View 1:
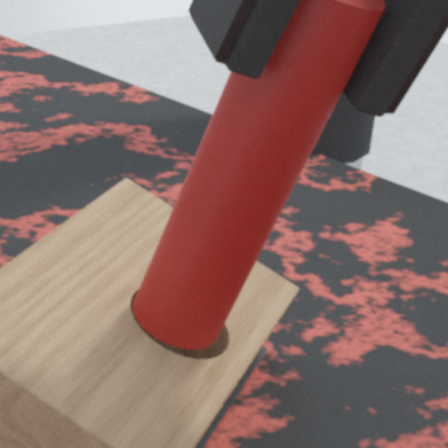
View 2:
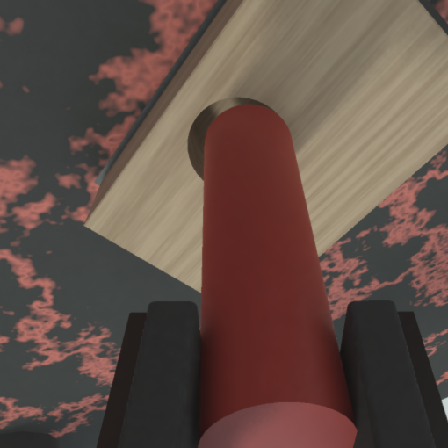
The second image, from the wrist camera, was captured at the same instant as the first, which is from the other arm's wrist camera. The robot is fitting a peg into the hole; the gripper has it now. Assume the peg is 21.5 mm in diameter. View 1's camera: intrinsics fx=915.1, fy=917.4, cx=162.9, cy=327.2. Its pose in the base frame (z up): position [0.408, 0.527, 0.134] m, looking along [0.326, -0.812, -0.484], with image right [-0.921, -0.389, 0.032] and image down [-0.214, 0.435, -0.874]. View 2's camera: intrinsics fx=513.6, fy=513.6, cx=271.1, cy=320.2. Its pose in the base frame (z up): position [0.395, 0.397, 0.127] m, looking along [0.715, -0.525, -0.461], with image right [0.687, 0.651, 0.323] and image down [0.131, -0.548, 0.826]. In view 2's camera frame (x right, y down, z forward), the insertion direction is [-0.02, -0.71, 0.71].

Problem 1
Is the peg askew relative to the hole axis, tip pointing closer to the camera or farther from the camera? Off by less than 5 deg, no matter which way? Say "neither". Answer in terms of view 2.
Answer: neither
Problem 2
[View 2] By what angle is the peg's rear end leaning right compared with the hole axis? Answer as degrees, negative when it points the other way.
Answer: 3
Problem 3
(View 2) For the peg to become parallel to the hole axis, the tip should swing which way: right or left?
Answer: right
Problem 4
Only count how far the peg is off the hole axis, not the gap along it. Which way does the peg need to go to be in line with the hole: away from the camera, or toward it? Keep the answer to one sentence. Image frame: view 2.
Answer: It needs to go away from the camera.
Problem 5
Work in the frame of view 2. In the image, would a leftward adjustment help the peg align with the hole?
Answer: Yes
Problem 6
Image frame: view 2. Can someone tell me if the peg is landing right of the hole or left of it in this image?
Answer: It's landing right of it.
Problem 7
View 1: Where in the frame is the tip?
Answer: (176, 318)
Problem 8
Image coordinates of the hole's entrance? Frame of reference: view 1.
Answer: (180, 320)
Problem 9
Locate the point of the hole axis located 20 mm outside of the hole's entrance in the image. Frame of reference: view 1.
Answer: (216, 256)
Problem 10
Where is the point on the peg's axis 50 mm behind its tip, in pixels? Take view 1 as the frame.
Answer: (261, 134)
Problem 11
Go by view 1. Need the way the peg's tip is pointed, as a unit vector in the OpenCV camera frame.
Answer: [-0.34, 0.74, 0.58]
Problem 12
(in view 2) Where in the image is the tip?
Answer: (248, 147)
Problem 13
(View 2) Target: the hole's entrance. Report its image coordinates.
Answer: (239, 149)
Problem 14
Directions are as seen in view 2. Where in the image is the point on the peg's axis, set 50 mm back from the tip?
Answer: (262, 285)
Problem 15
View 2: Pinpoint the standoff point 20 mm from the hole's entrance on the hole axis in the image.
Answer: (237, 192)
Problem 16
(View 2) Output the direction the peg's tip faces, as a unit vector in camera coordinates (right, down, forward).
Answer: [-0.08, -0.72, 0.69]
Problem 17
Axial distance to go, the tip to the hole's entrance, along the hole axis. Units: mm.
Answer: 1.5 mm
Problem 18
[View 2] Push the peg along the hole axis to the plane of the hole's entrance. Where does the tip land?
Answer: (248, 144)
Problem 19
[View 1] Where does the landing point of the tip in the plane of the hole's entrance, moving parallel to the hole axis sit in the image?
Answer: (173, 322)
